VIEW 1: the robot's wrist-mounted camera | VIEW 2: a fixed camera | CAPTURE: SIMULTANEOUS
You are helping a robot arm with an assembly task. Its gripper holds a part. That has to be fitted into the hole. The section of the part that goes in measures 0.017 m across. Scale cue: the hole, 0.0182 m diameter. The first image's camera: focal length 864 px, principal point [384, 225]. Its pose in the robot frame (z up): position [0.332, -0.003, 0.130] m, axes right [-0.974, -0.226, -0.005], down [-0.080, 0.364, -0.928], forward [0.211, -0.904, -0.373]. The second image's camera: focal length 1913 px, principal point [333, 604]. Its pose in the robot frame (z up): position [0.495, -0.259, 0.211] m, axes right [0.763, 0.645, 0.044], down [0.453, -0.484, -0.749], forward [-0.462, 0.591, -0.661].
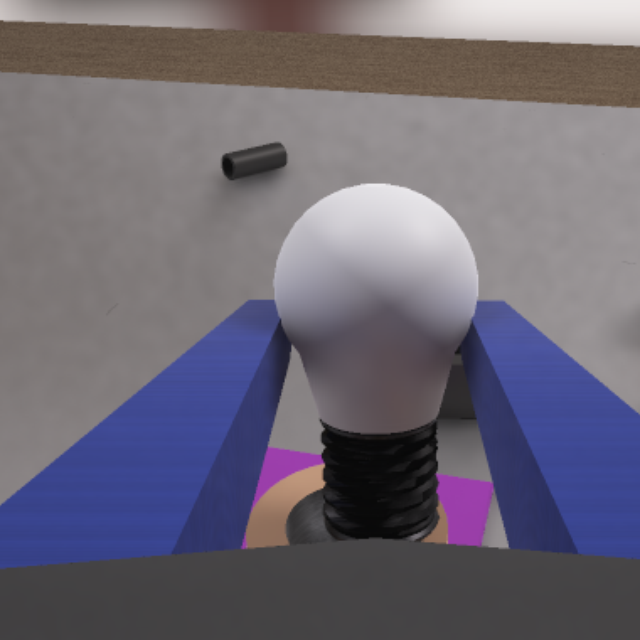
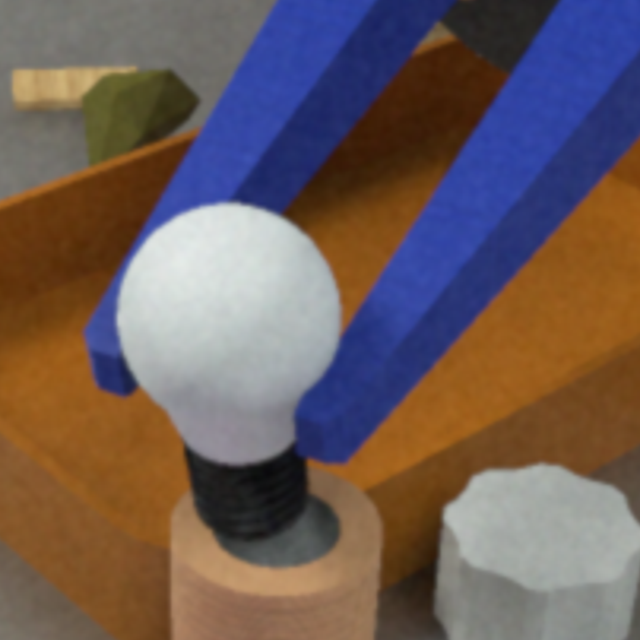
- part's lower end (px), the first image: [381, 522]
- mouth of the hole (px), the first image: [347, 524]
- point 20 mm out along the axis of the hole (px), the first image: [344, 408]
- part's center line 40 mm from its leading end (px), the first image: [375, 249]
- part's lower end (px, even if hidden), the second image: [251, 498]
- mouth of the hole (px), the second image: [276, 526]
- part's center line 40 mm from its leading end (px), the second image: [226, 289]
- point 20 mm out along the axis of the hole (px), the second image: [280, 409]
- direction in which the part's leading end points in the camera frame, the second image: [0.05, 0.60, 0.80]
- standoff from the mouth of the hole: 1.8 mm
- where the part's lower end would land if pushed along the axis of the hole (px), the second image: [251, 508]
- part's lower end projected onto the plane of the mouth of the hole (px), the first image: [381, 532]
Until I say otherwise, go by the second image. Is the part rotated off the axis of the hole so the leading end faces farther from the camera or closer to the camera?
farther
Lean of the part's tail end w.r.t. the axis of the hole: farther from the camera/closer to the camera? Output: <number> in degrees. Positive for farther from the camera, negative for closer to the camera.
-12
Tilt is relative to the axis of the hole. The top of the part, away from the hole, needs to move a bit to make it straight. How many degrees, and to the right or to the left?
5° to the right
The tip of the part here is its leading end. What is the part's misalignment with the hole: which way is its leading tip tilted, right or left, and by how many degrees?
Right, 5 degrees
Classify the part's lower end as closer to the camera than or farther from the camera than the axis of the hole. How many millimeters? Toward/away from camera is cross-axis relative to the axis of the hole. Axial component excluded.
farther, 3.9 mm
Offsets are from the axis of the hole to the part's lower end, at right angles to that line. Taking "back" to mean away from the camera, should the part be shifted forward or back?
forward
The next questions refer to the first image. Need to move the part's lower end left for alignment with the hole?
yes
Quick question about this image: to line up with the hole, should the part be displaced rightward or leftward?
It should be displaced leftward.
